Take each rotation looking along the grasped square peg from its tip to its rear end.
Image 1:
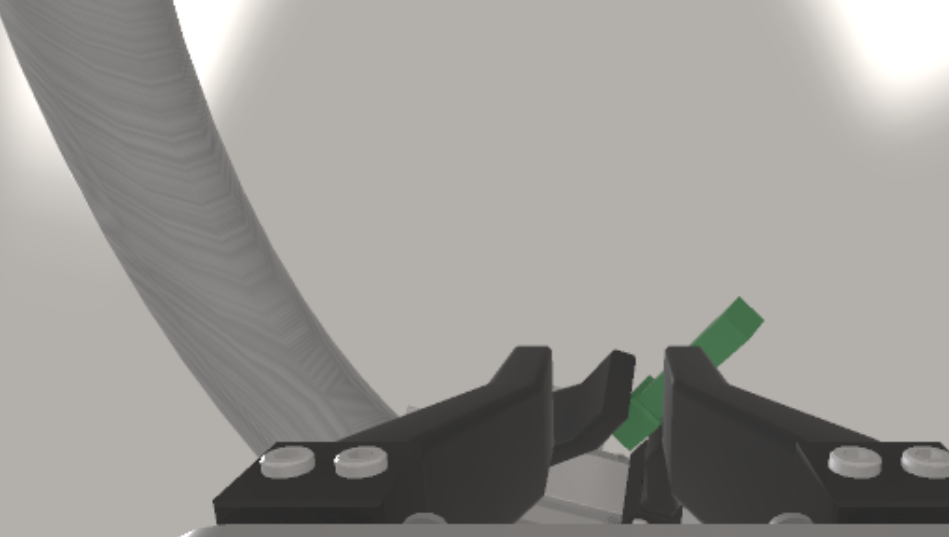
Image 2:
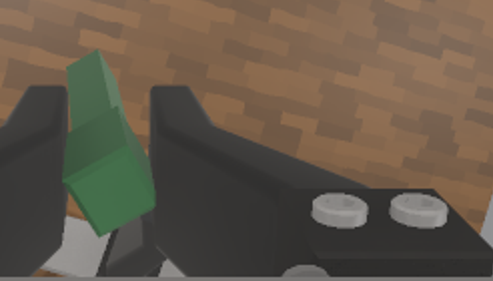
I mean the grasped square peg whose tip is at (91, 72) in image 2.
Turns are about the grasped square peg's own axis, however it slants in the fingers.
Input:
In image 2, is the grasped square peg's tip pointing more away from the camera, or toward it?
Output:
Away
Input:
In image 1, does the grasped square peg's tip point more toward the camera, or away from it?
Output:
Toward
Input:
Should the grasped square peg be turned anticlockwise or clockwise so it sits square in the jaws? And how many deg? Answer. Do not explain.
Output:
29.3° anticlockwise
